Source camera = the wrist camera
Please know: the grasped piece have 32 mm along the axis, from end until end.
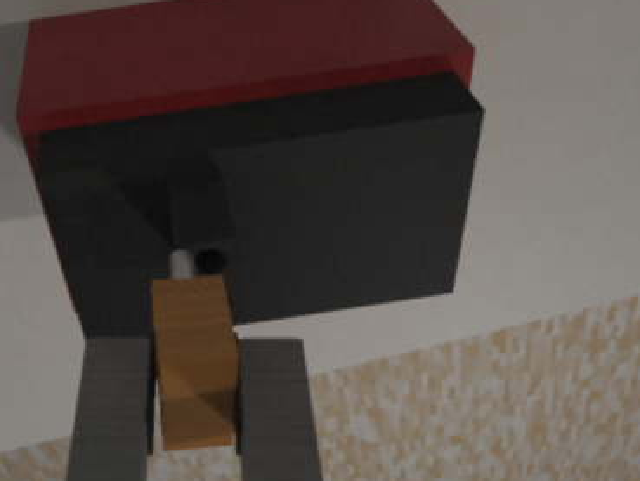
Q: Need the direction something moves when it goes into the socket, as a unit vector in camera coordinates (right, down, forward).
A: [-0.10, -0.65, 0.75]

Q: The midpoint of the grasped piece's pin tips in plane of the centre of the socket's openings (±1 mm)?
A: Yes

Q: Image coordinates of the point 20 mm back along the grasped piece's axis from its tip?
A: (191, 353)

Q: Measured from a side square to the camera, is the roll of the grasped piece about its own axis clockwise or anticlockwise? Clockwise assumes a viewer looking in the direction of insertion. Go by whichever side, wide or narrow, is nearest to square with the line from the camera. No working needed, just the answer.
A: Clockwise

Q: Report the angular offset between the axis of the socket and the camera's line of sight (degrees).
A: 44

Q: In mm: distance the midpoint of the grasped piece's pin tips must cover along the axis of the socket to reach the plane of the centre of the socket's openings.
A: 0.1 mm

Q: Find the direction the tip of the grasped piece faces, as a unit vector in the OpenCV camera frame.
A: [-0.10, -0.65, 0.75]

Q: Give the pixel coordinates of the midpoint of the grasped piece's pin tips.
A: (181, 280)

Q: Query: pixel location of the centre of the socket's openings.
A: (211, 284)

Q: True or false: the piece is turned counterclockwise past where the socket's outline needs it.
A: False

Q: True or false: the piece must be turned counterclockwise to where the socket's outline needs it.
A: True

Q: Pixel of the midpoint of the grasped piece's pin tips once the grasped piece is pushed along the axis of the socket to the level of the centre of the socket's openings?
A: (181, 280)

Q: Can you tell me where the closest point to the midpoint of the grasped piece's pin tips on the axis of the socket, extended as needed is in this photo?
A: (211, 284)

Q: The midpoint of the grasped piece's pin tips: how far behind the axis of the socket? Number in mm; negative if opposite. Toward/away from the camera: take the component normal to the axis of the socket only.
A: -2.5

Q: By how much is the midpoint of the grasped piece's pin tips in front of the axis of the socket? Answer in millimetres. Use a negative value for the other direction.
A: 2.5
